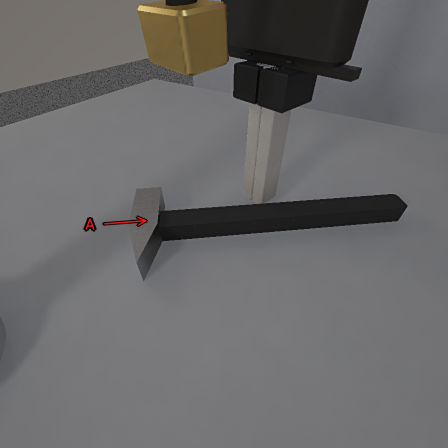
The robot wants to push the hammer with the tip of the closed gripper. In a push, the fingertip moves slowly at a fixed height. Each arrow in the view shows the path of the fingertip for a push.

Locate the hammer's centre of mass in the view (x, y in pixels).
(168, 221)
